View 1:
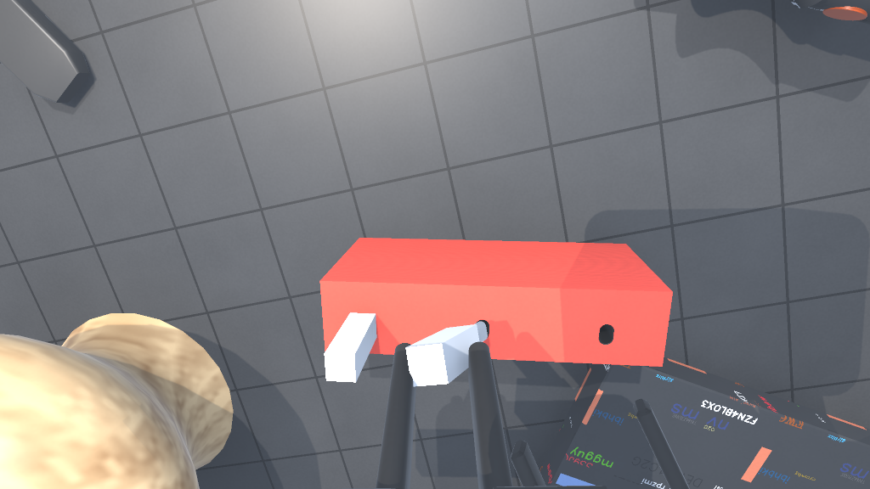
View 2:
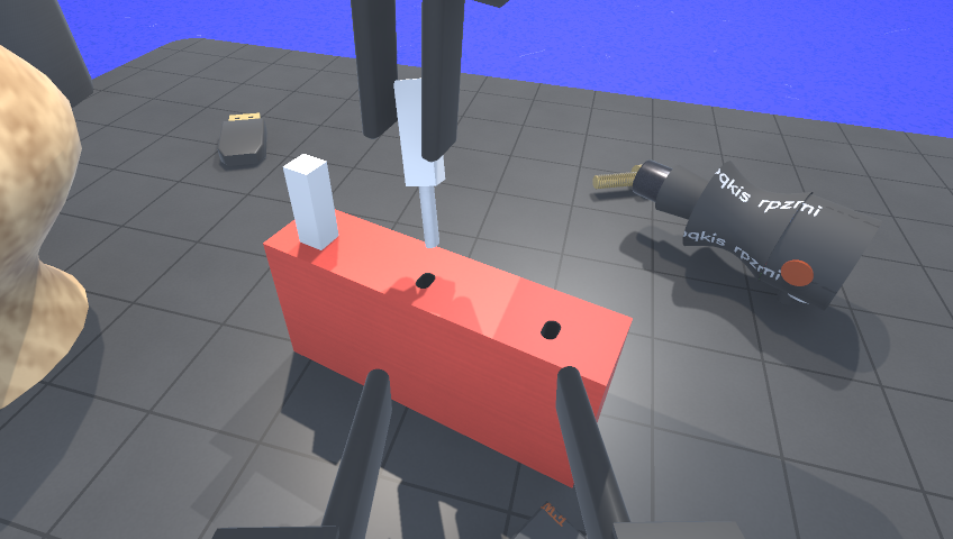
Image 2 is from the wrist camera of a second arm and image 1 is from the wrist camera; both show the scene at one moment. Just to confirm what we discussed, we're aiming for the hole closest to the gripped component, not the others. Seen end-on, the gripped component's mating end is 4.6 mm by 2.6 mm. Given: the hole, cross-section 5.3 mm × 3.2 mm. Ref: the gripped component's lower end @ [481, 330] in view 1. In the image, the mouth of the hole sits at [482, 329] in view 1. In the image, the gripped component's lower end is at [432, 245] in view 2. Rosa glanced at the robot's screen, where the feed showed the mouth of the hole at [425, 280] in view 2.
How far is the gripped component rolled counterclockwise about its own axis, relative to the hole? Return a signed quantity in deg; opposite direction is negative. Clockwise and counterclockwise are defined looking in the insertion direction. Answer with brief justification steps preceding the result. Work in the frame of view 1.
Across its leading end, its midline runs from [480, 321] to [483, 340]
Matched to the hole, that would run from [482, 321] to [481, 340]
So it's rolled about 13° counterclockwise
Final answer: +13

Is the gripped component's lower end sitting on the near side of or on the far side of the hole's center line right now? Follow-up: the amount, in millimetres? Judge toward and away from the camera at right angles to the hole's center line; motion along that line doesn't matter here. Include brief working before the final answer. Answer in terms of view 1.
View 1: leading end at [481, 330], hole at [482, 329]
View 2: leading end at [432, 245], hole at [425, 280]
Let g be the gap along the axis, d the offset away from view 1's camera, and s the offset to the right in view 1
s ≈ -0.1 mm
In view 1 it looks 0.3 mm out along the axis: 0.44 g + 0.9 d = 0.3
In view 2 it looks 8.0 mm out along the axis: 0.73 g - 0.58 d - 0.36 s = 8.0
Solving: g = 8.0 mm, d = -3.6 mm
Final answer: near side, 3.6 mm

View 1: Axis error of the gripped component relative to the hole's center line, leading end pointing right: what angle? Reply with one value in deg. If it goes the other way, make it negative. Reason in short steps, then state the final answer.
Leading end at [481, 330]
30 mm back along its center line: [438, 358]
If it were straight, that would be at [480, 405]
The difference has a component of 43.0 px left
At about 5.54 px/mm, that's 43.0 / 5.54 = 7.8 mm
Its tail end leans asin(7.8 / 30) = 15° that way, so its leading end points right
Final answer: +15

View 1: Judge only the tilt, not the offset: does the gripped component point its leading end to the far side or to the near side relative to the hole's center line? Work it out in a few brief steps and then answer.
Leading end at [481, 330]
30 mm back along its center line: [438, 358]
If it were straight, that would be at [480, 405]
The difference has a component of 39.4 px to the near side
At about 4.88 px/mm, that's 39.4 / 4.88 = 8.1 mm
Its tail end leans asin(8.1 / 30) = 16° that way, so its leading end points to the far side
Final answer: far side
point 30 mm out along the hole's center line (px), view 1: [481, 397]
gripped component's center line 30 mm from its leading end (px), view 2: [418, 107]
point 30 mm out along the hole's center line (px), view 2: [422, 167]
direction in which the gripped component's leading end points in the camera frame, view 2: [0.08, 0.94, 0.34]
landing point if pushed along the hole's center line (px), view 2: [433, 271]
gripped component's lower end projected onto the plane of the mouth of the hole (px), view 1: [482, 316]
